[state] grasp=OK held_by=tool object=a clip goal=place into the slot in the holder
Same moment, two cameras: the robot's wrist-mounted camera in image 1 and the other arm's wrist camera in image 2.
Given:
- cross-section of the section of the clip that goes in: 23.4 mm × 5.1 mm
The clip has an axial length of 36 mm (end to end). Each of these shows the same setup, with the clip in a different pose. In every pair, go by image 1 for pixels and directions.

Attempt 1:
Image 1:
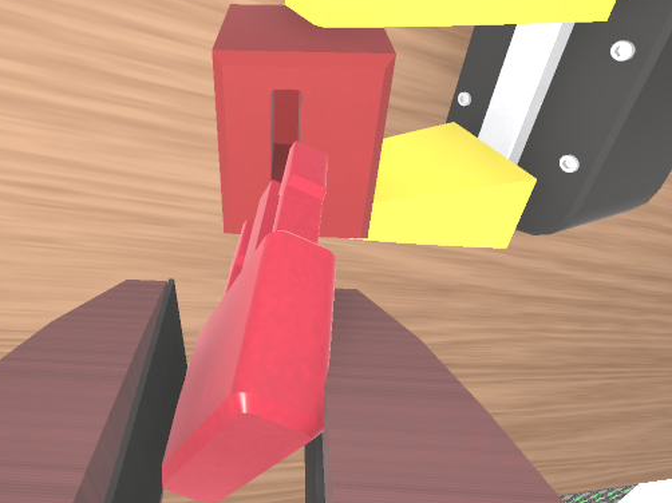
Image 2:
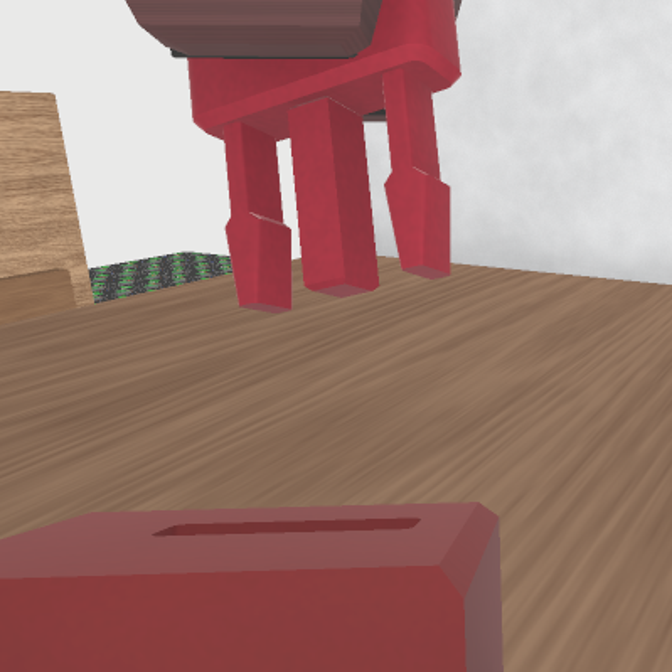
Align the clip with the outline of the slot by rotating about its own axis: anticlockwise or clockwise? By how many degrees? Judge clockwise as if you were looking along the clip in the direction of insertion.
anticlockwise, 23 deg
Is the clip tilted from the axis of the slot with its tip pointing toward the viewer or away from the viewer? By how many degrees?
toward, 5 deg
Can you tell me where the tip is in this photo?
(281, 193)

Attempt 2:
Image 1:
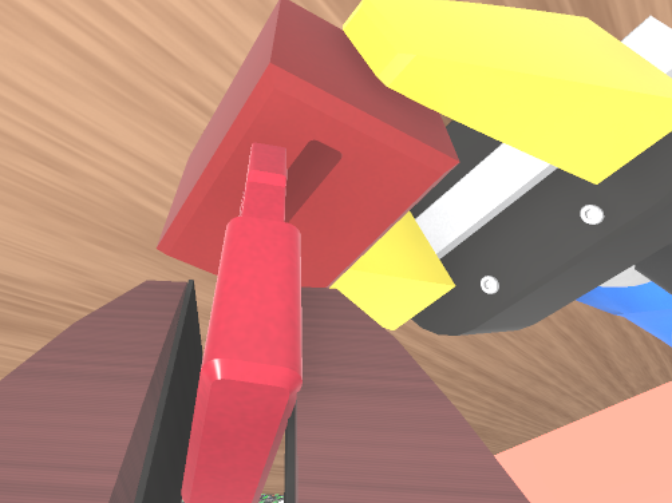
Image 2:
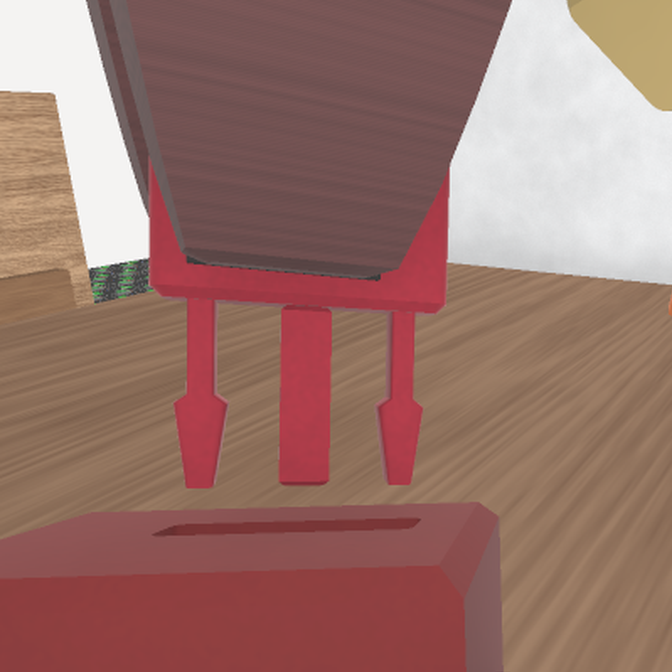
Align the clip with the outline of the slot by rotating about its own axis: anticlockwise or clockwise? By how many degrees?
clockwise, 19 deg
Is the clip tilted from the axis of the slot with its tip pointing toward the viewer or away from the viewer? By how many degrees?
away, 3 deg
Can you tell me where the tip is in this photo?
(258, 199)

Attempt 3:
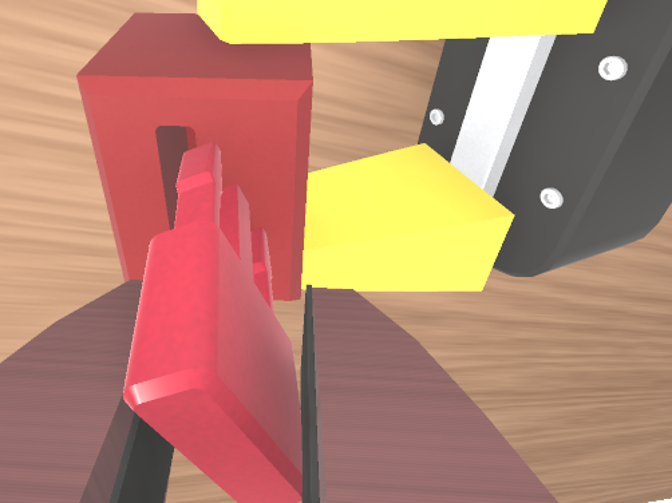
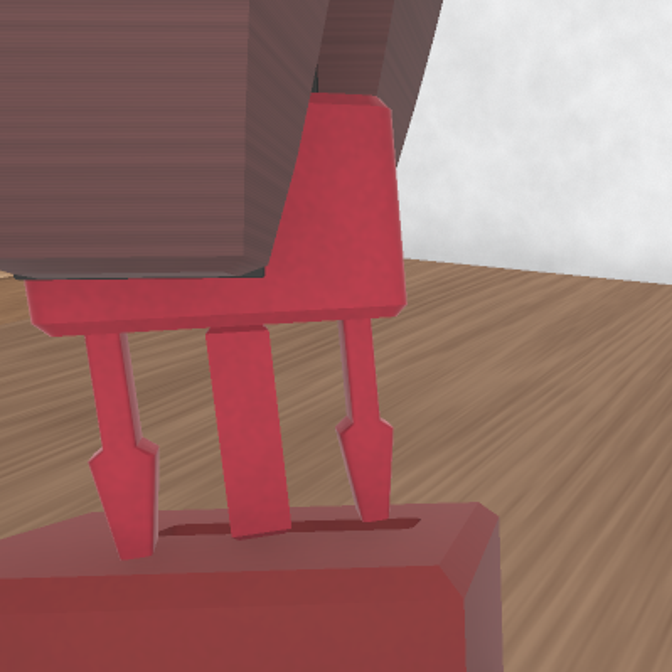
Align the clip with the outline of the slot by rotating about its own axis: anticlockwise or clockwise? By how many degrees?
clockwise, 21 deg
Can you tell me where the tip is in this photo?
(227, 197)

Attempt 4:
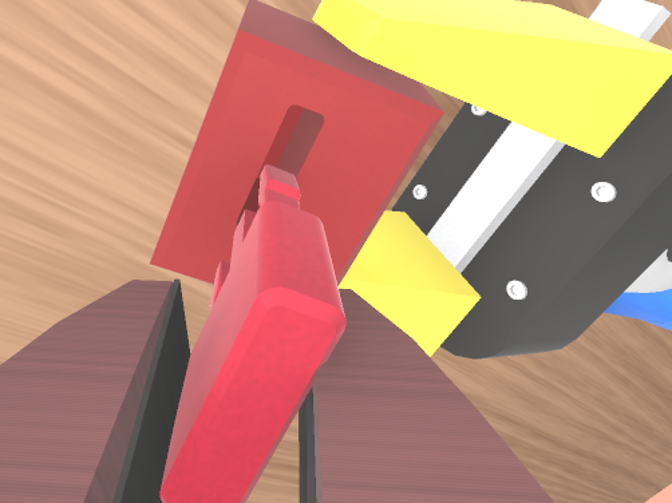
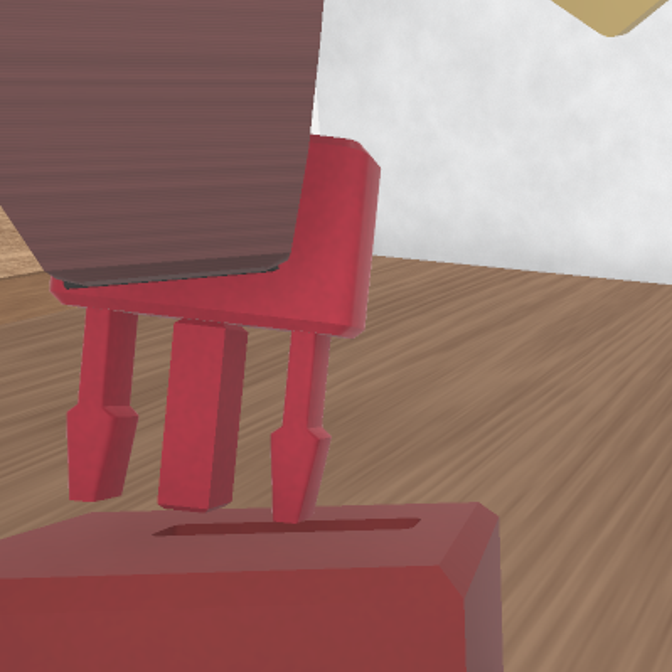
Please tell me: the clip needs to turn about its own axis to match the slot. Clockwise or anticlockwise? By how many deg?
anticlockwise, 1 deg
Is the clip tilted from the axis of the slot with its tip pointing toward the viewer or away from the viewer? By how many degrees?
away, 7 deg
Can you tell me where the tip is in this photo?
(254, 224)

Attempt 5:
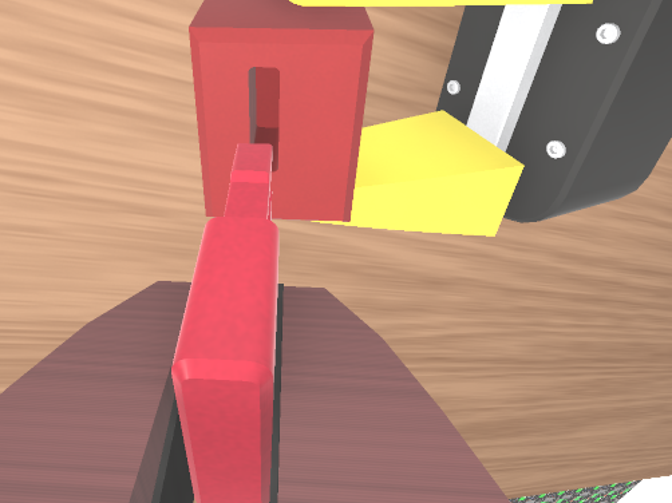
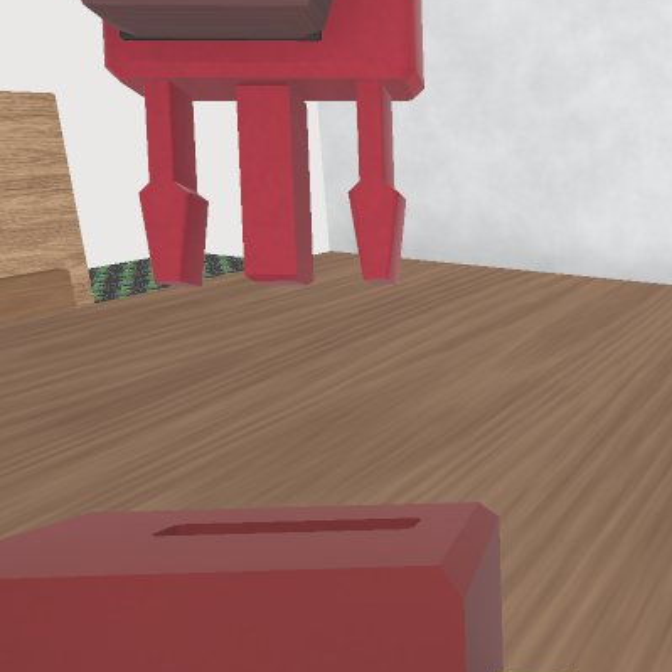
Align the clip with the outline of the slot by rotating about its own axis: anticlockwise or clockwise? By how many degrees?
0 deg
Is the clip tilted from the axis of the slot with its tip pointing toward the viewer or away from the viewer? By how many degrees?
0 deg
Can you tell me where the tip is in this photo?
(255, 199)

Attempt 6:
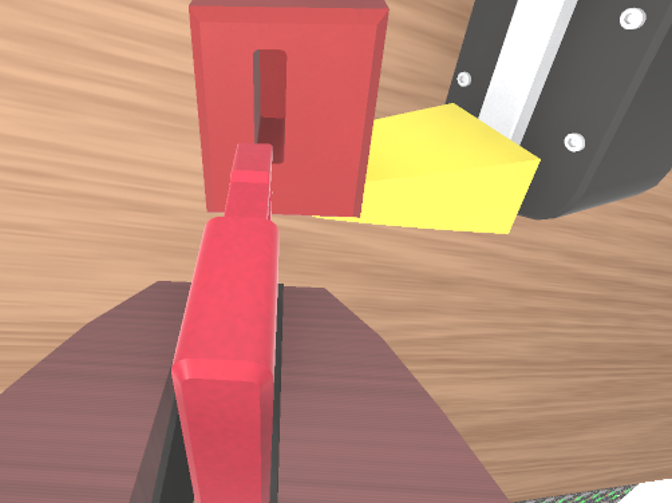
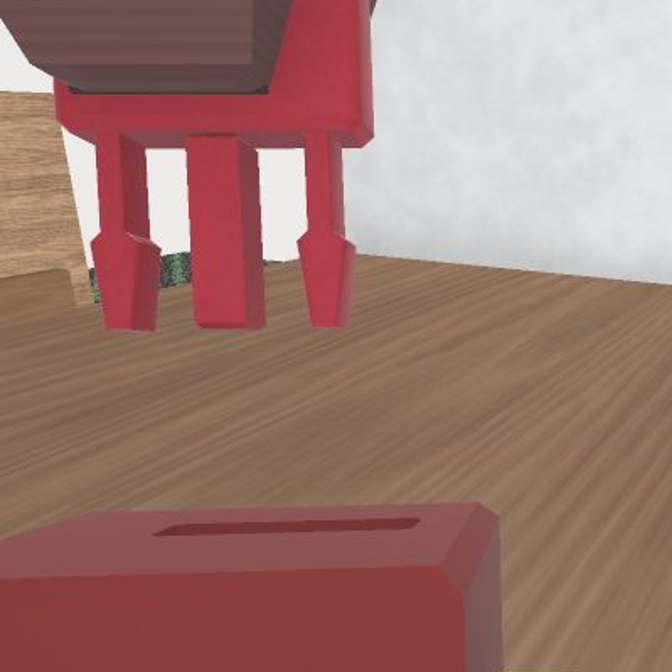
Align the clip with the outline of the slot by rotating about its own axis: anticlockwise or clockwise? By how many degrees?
0 deg
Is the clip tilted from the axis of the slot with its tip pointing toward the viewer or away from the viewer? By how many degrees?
0 deg
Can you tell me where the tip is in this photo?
(255, 199)
